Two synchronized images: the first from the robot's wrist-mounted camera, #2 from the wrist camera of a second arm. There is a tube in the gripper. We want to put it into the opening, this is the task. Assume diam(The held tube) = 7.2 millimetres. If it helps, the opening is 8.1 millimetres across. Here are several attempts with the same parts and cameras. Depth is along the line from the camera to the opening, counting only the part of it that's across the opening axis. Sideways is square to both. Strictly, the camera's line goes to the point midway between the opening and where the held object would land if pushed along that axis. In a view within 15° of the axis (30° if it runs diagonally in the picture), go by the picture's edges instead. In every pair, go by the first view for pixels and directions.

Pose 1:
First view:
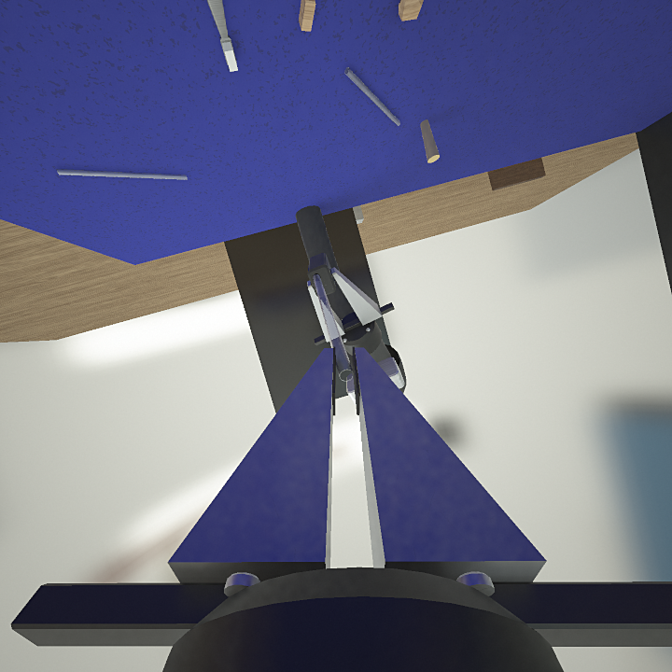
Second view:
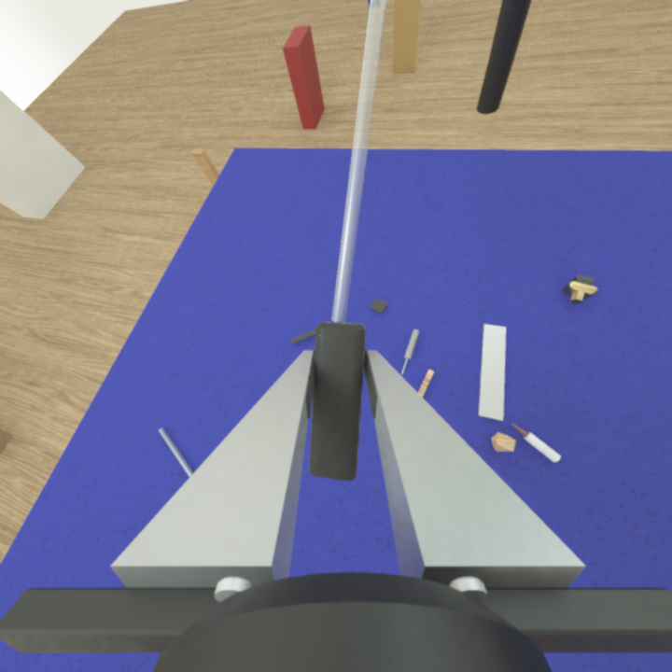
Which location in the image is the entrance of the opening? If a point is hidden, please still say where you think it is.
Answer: [316, 277]

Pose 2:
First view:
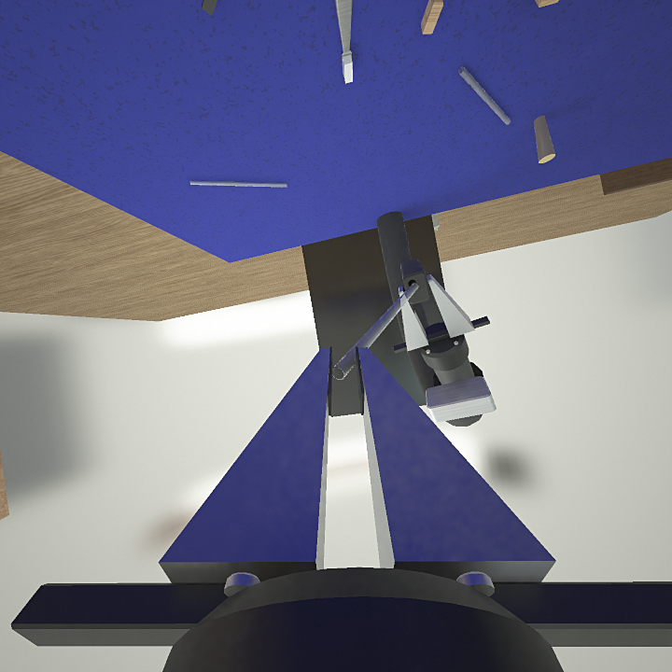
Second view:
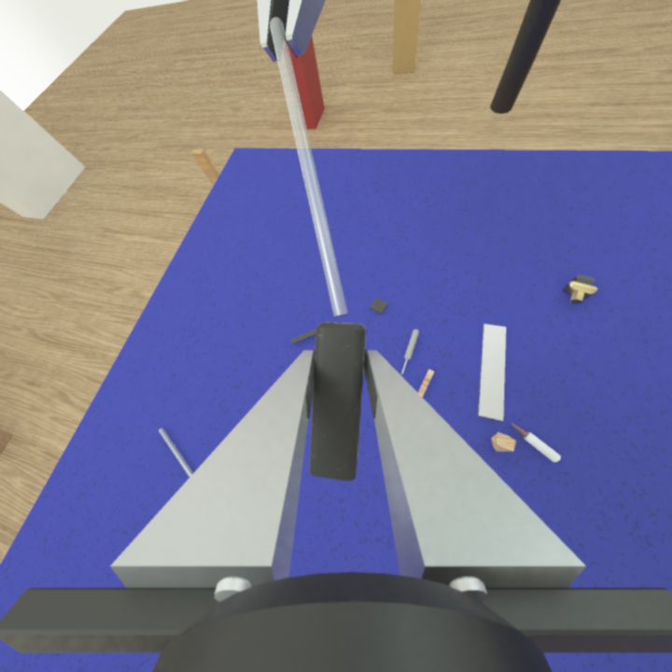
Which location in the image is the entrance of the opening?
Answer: [412, 283]

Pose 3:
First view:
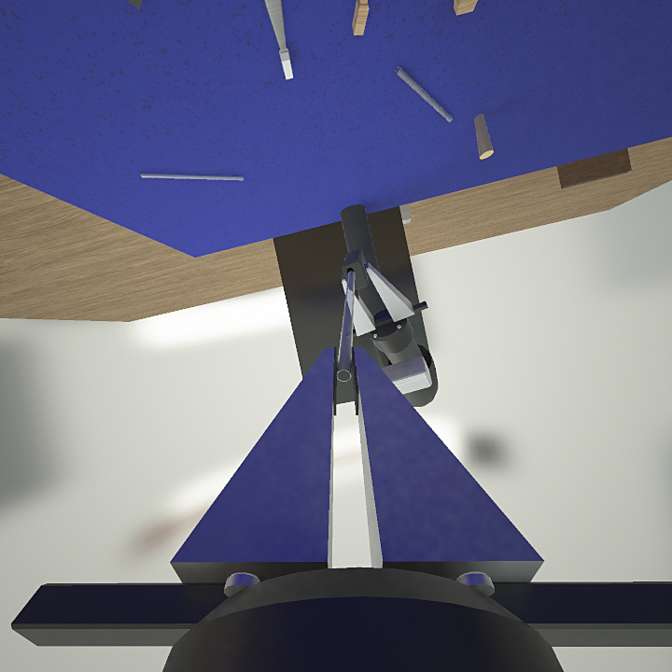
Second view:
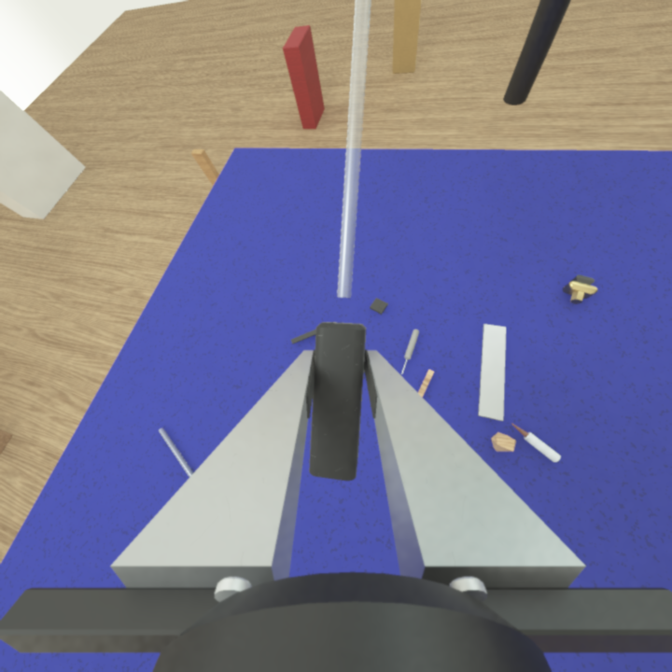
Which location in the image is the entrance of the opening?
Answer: [350, 271]

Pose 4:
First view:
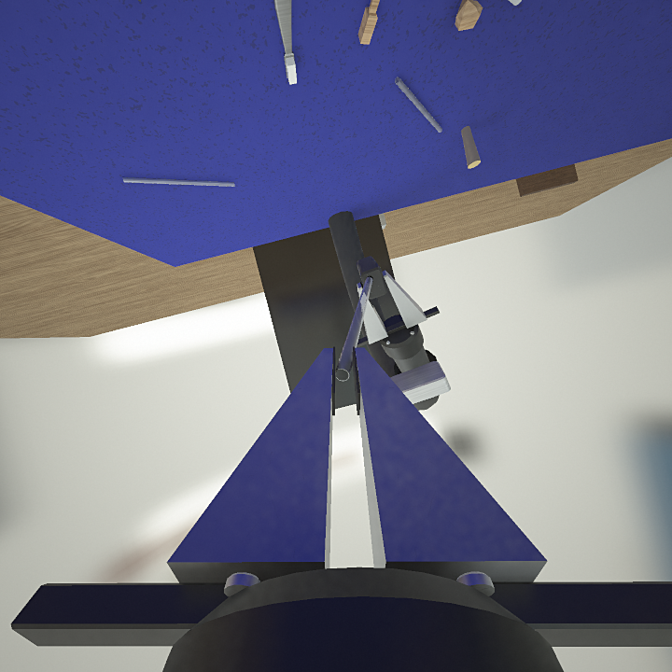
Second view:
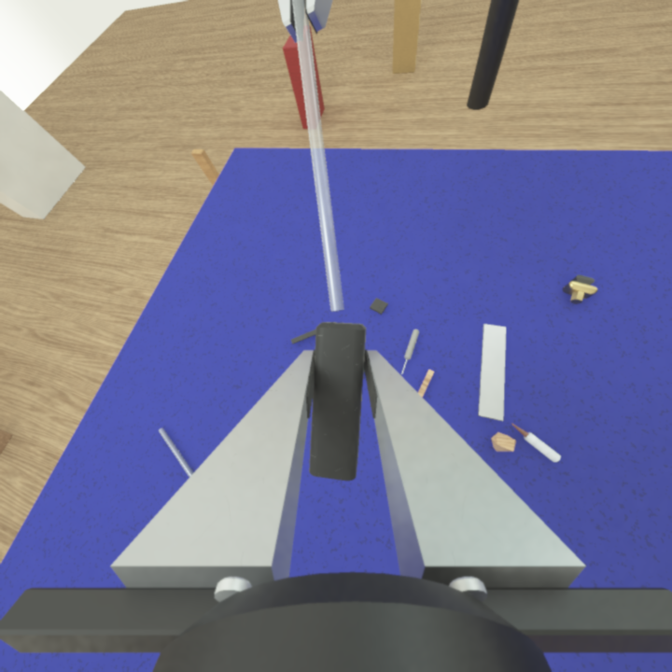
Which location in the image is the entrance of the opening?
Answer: [369, 279]

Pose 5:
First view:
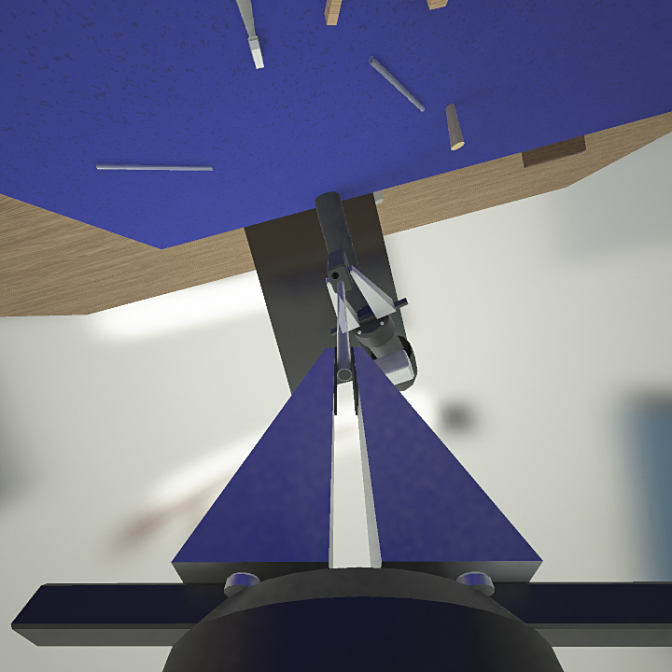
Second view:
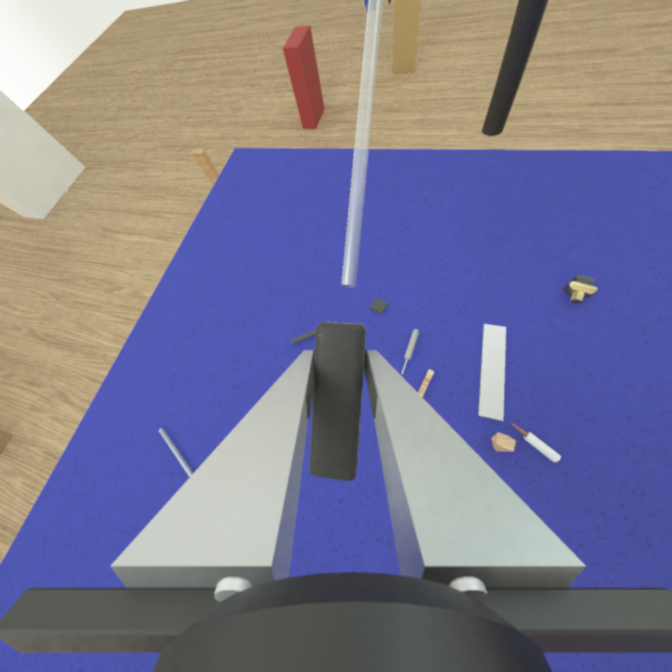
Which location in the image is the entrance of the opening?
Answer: [335, 275]

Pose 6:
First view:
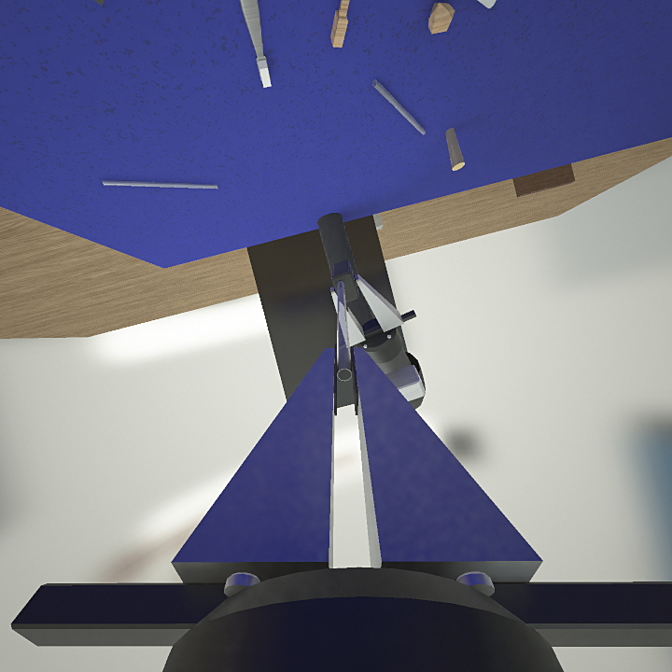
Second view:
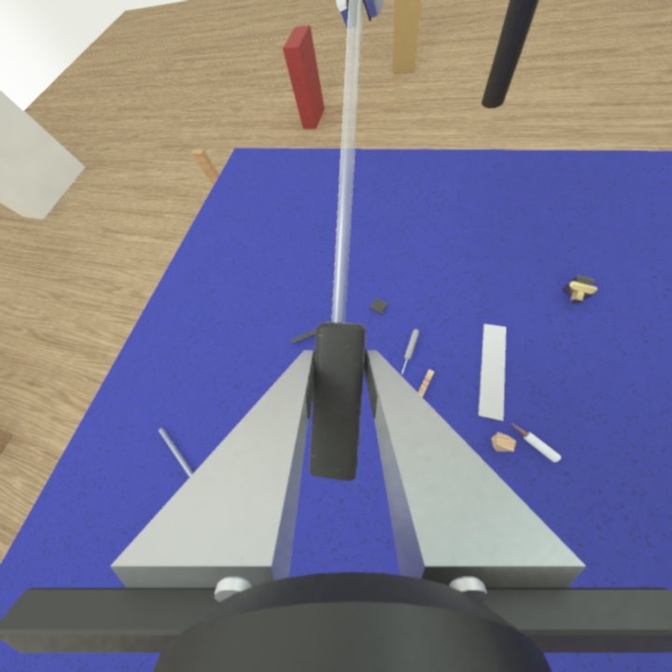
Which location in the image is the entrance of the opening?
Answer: [340, 283]
